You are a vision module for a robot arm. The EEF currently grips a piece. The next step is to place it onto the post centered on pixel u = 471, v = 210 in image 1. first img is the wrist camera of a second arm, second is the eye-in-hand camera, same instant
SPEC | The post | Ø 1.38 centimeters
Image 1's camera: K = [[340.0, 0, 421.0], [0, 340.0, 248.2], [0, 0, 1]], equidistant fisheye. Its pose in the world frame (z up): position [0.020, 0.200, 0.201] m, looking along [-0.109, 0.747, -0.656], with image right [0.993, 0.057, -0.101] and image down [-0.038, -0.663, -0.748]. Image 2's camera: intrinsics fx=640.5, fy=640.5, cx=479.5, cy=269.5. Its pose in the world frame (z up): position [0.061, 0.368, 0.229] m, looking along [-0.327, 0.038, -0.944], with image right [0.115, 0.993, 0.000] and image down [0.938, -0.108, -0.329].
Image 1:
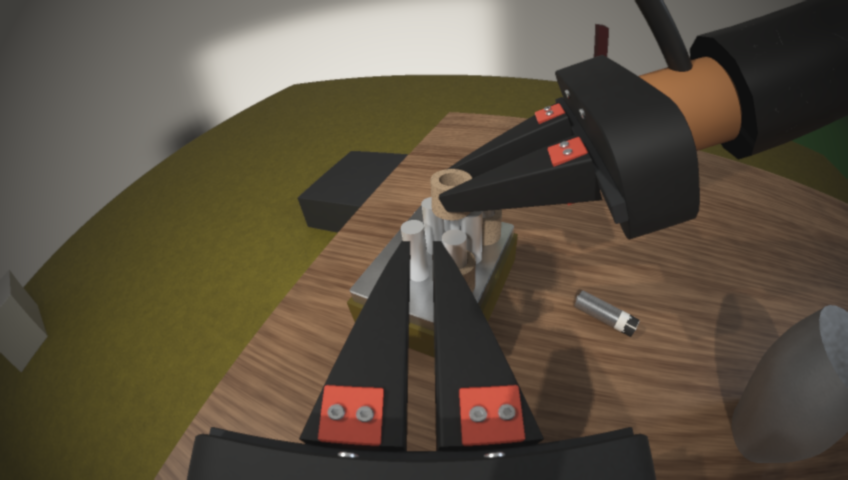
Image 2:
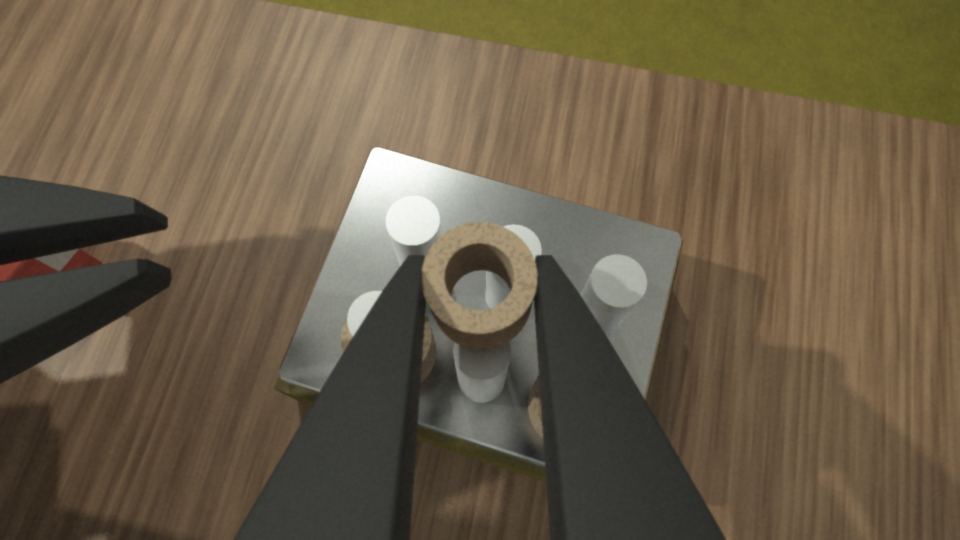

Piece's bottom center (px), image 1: [451, 208]
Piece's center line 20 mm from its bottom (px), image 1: [451, 180]
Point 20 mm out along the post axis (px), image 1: [470, 183]
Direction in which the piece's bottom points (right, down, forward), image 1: [0.05, 0.73, 0.68]
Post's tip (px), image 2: [481, 350]
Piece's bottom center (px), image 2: [481, 299]
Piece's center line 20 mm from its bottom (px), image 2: [479, 277]
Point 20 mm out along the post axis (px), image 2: [482, 330]
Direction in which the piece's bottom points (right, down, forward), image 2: [0.02, 0.28, 0.96]
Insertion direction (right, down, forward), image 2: [0.00, 0.33, 0.94]
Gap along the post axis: 1.6 mm
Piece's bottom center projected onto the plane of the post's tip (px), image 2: [481, 301]
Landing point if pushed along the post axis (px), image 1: [451, 210]
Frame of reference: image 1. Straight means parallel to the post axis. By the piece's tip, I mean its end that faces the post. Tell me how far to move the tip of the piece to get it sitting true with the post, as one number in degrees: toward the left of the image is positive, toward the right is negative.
-3°
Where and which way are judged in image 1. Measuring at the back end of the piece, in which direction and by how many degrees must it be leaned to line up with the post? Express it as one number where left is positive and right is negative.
+3°
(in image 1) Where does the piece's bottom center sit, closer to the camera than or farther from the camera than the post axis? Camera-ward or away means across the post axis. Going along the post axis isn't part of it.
Farther
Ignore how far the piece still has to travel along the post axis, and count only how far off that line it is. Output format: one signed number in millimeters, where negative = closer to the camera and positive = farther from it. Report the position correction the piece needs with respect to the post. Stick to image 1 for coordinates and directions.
-1.1
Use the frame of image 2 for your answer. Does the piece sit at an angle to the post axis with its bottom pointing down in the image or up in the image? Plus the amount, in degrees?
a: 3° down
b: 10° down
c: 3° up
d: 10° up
c
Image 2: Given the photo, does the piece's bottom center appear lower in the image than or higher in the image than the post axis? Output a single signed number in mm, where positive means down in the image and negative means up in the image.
-12.2
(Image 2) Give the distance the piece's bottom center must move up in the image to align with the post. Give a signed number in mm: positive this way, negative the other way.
-12.2
